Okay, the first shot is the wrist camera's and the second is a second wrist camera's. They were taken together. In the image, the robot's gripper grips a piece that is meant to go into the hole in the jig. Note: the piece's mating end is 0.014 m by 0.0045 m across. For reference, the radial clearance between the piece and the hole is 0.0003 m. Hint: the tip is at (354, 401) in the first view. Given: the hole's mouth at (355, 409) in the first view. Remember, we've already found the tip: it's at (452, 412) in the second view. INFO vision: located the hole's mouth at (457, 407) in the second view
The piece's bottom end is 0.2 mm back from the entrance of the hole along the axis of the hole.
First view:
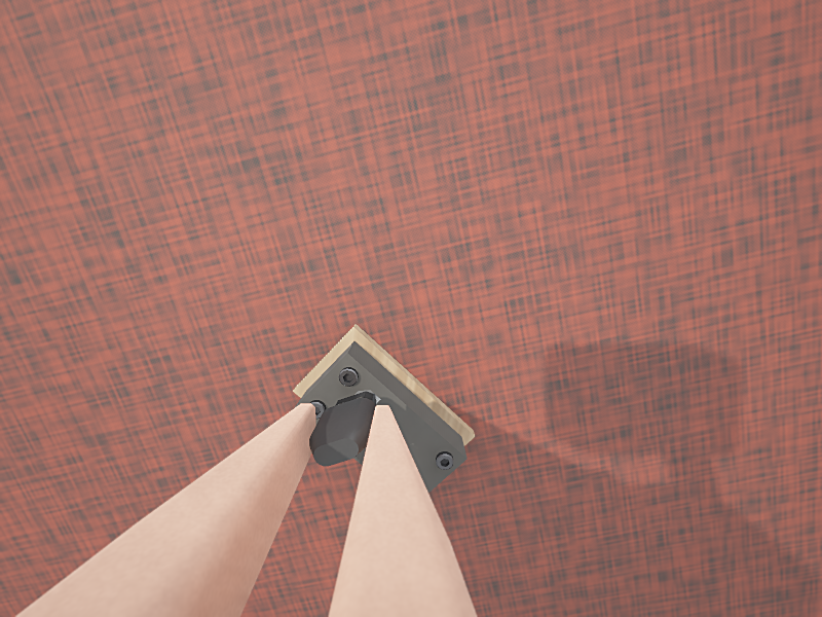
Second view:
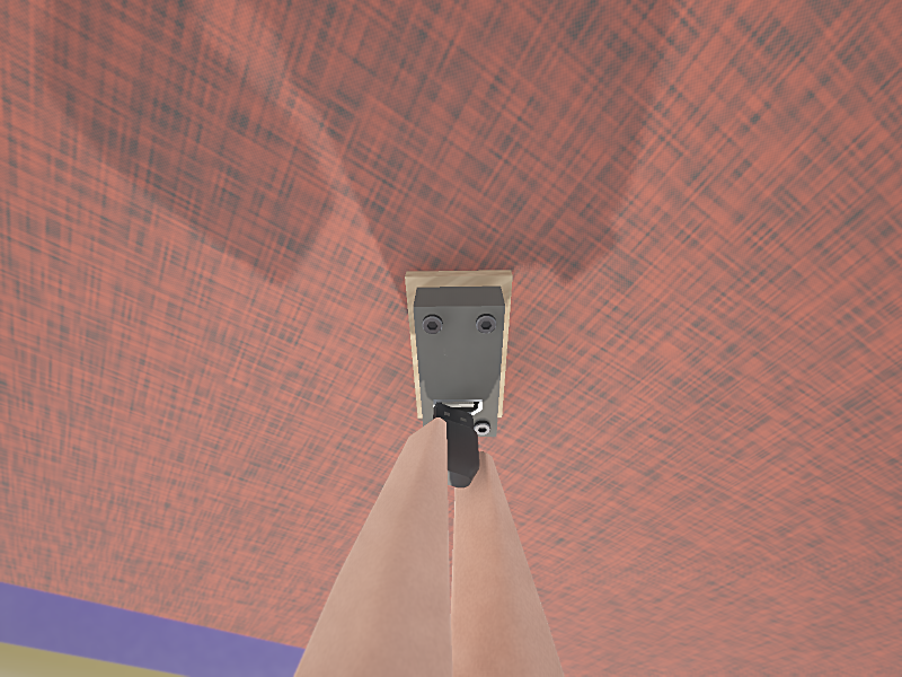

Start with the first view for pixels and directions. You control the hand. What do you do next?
Twist the piece 27 degrees counterclockwise, as seen from its back end. Shift the piece 1.1 mm right and 2.7 mm farther from the camera. Then guide it straight in.
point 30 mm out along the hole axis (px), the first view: (335, 469)
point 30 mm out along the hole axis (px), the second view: (458, 481)
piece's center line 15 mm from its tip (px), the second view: (452, 445)
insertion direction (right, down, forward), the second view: [0.01, -0.55, 0.84]
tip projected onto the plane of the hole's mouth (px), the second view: (452, 411)
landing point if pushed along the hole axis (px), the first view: (354, 401)
